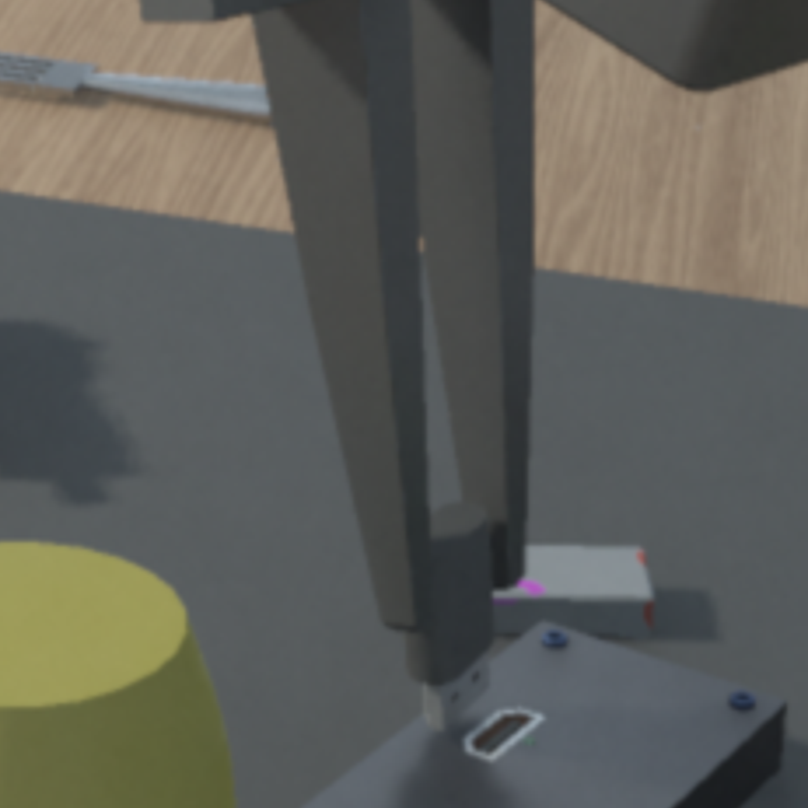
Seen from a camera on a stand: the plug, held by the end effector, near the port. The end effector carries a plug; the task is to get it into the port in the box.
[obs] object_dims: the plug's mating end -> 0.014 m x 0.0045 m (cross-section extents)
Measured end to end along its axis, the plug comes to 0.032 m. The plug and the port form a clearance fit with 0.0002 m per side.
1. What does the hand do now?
Swing the plug's back end 6 deg right and 4 deg away from the camera, pivoting on its lower end. Shift the plug 7.4 mm right and 2.2 mm towards the camera. Then slide it straight in.

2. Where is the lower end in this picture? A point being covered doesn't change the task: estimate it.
(454, 706)

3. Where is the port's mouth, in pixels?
(500, 732)

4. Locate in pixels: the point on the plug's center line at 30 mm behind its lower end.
(444, 539)

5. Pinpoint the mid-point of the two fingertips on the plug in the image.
(455, 607)

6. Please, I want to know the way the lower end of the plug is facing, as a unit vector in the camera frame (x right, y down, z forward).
[0.03, 0.94, 0.35]

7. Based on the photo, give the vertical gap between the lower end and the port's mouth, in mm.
2.8 mm

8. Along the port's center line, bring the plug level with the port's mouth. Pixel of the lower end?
(453, 722)
